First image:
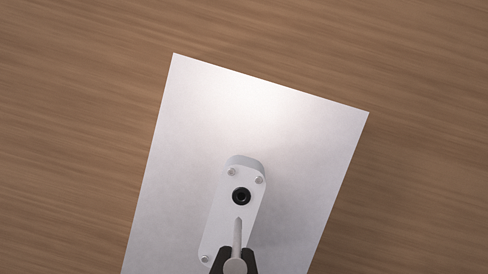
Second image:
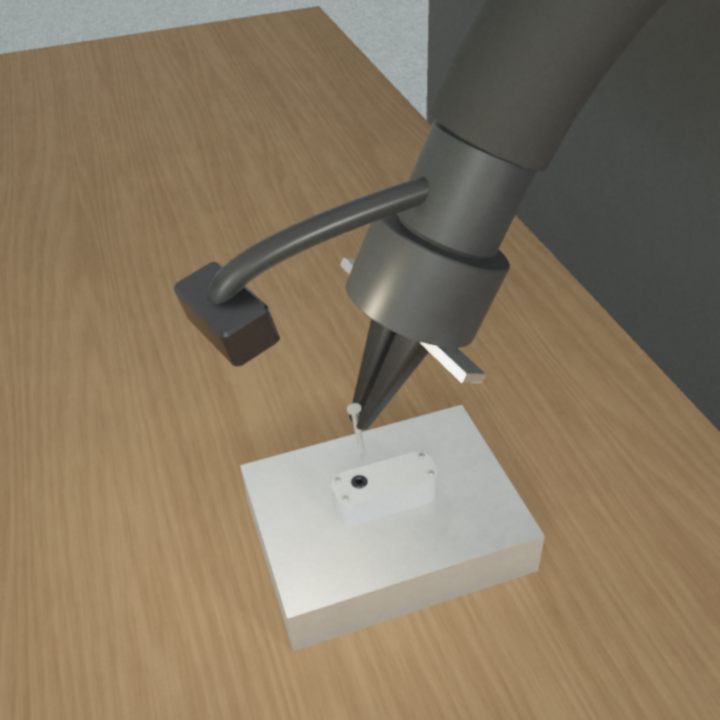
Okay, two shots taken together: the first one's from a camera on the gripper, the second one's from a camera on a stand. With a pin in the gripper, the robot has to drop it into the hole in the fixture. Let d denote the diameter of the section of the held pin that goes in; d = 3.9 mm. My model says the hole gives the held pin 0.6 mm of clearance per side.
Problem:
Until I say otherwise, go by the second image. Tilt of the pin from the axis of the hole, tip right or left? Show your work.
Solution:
Tip at (363, 460)
30 mm back along its center line: (357, 428)
If it were straight, that would be at (361, 428)
The difference has a component of 4.2 px left
At about 1.61 px/mm, that's 4.2 / 1.61 = 2.6 mm
Its tail end leans asin(2.6 / 30) = 5° that way, so its tip points right
Answer: right
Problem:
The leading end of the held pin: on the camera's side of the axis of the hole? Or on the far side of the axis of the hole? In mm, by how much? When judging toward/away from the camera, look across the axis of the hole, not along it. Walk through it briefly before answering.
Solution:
The second image: tip at (363, 460), hole at (359, 480)
The first image: tip at (238, 217), hole at (241, 196)
Let g be the gap along the axis, d the offset away from the second image's camera, and s the offset to the right in the second image
s ≈ 3.4 mm
In the second image it looks 13.0 mm out along the axis: 0.65 g + 0.76 d = 13.0
In the first image it looks -0.1 mm across the axis (right is positive): 0.89 d - 0.45 s = -0.1
Solving: g = 18.1 mm, d = 1.6 mm
Answer: far side, 1.6 mm
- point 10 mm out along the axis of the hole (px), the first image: (240, 203)
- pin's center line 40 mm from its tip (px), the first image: (236, 257)
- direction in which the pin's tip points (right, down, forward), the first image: [0.01, -0.10, 0.99]
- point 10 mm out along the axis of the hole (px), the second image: (358, 470)
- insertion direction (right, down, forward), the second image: [0.04, 0.75, 0.66]
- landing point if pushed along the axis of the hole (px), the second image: (364, 478)
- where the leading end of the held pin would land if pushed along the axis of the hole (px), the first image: (240, 202)
